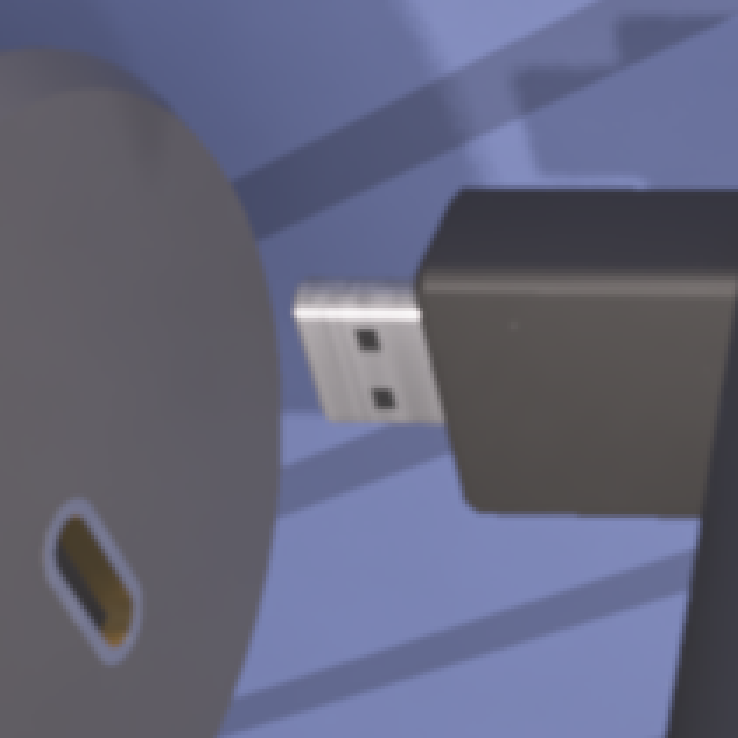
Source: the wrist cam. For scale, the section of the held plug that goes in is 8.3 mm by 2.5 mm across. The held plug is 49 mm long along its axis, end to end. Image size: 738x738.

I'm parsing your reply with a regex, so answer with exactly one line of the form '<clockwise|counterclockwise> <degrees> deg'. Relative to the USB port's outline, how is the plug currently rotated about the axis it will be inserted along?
clockwise 7 deg
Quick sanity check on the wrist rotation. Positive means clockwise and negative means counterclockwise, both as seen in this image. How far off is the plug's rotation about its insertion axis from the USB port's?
7°
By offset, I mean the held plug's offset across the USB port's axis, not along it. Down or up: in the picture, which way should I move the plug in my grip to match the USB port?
down
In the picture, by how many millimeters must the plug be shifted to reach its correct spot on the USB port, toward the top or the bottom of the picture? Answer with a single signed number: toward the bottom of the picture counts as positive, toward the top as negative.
+10.6 mm
